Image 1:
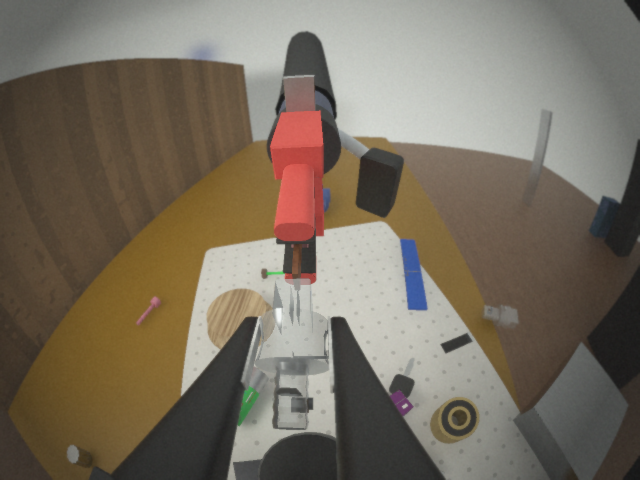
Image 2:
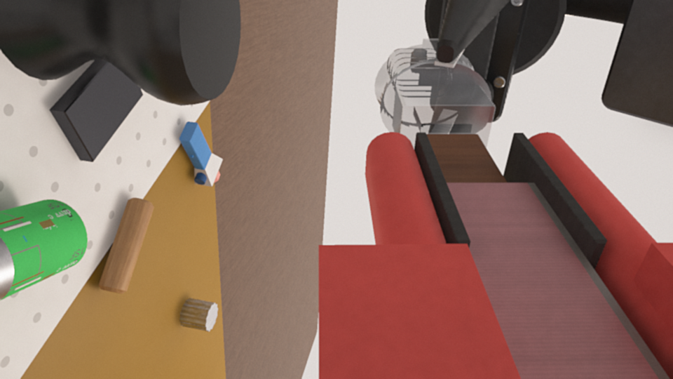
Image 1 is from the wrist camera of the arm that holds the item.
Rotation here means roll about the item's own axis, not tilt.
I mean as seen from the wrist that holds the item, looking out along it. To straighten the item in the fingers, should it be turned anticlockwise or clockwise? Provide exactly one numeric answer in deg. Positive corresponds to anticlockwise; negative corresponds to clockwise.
0
